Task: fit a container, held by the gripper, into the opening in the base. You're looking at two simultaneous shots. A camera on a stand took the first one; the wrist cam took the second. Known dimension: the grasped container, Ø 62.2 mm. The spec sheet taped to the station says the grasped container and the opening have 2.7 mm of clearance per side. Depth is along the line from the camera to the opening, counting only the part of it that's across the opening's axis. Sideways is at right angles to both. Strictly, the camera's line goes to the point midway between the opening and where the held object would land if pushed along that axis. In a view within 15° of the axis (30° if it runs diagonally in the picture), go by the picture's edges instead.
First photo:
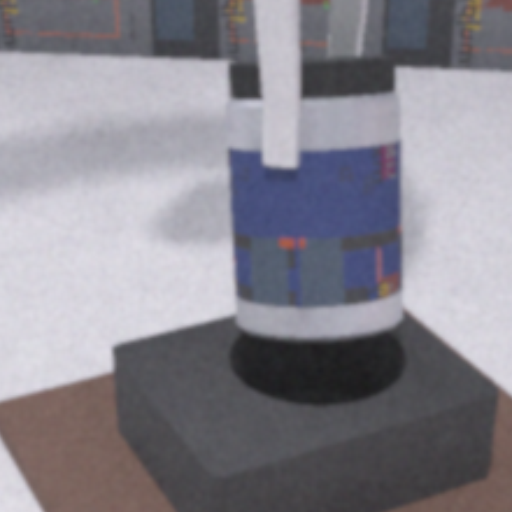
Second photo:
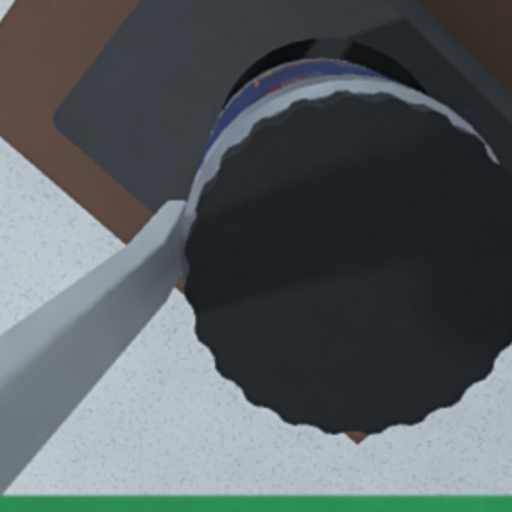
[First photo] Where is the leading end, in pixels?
(319, 322)
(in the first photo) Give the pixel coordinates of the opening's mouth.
(317, 356)
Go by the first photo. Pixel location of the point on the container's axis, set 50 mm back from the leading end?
(315, 188)
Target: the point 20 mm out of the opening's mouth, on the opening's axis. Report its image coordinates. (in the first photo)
(318, 310)
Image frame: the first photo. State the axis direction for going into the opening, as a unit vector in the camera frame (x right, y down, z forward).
[0.00, 0.83, 0.55]
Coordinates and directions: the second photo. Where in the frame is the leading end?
(319, 174)
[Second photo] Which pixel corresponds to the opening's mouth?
(329, 156)
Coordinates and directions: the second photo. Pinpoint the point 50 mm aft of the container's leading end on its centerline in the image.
(336, 214)
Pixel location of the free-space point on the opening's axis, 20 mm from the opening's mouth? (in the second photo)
(315, 178)
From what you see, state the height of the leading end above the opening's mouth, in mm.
15.0 mm
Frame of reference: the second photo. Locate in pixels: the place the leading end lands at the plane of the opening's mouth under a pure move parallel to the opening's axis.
(329, 157)
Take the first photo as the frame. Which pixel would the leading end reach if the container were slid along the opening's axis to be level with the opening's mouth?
(318, 356)
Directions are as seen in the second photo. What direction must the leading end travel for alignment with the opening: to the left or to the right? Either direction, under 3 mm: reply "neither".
neither
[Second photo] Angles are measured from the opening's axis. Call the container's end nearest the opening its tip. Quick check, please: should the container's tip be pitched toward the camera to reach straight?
Yes
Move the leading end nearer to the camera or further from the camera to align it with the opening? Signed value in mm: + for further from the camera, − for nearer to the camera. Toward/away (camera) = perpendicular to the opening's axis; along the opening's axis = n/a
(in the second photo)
-0.4
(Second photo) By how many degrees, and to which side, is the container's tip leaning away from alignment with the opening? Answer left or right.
9 degrees, left
